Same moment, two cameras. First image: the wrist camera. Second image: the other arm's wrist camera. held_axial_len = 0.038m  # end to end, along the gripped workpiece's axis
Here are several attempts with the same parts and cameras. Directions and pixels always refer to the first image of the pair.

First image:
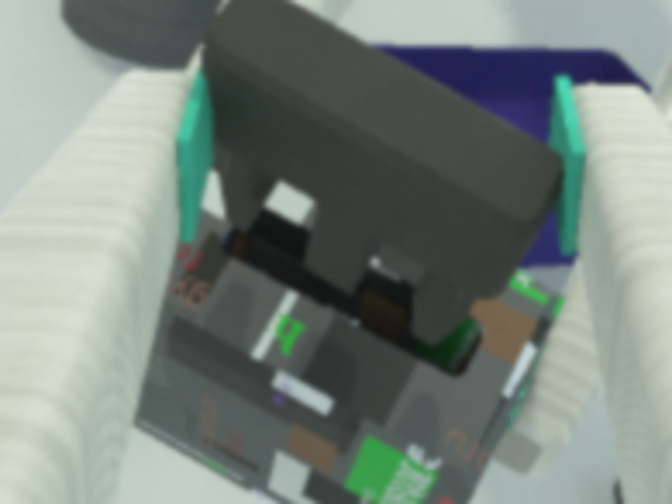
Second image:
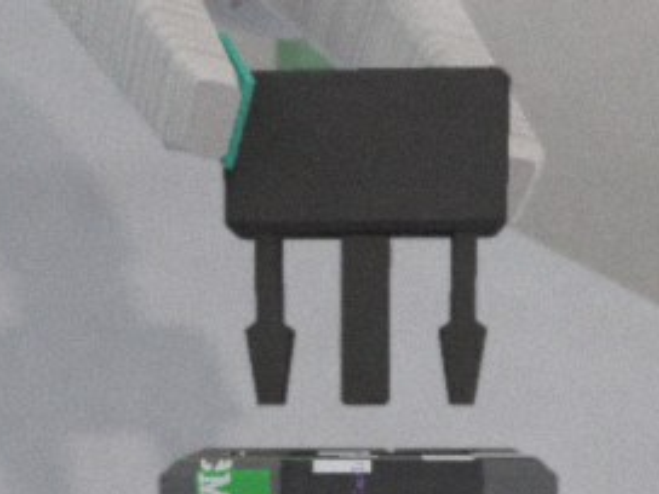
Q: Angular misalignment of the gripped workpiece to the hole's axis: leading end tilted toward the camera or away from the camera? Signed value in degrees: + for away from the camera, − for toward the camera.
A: 0
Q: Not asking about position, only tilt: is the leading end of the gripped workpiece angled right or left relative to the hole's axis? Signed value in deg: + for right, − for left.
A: 0
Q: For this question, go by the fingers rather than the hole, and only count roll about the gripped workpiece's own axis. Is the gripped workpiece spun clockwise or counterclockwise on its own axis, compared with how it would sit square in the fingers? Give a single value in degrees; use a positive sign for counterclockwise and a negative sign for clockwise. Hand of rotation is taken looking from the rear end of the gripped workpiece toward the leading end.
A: -28
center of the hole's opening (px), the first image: (352, 287)
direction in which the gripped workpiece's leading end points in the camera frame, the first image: [-0.10, 0.48, 0.87]

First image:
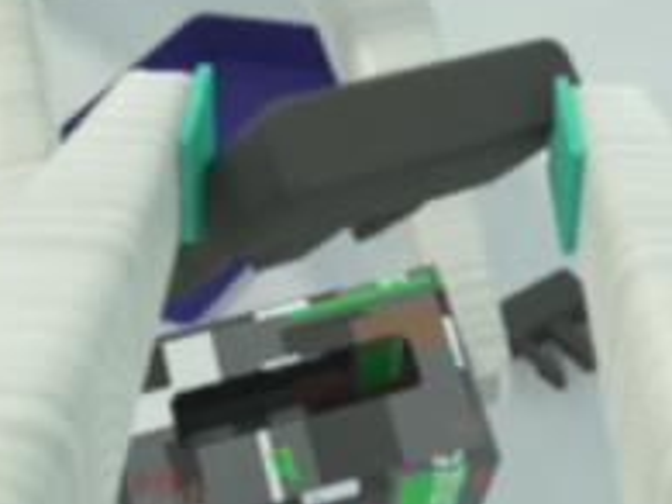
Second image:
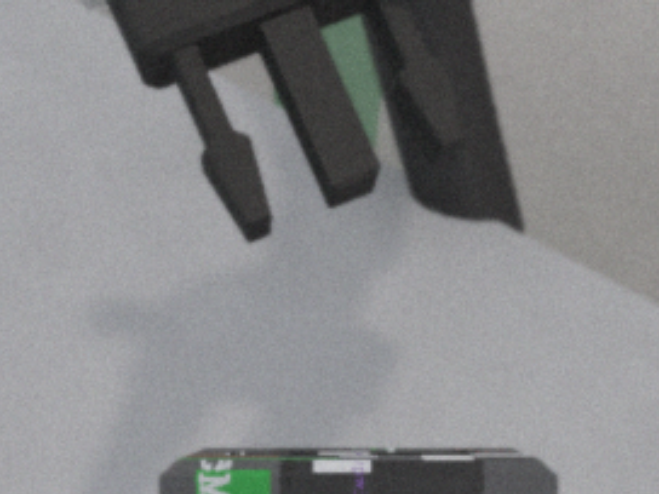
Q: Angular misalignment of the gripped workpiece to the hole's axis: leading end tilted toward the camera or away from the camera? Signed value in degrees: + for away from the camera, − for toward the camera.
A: 6
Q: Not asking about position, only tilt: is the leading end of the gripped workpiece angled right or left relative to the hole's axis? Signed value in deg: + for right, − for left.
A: -25
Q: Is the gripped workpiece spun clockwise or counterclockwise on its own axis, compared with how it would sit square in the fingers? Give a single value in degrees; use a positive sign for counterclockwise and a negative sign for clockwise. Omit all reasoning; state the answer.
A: 26
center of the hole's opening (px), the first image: (296, 389)
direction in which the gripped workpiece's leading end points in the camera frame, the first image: [-0.45, 0.40, 0.80]
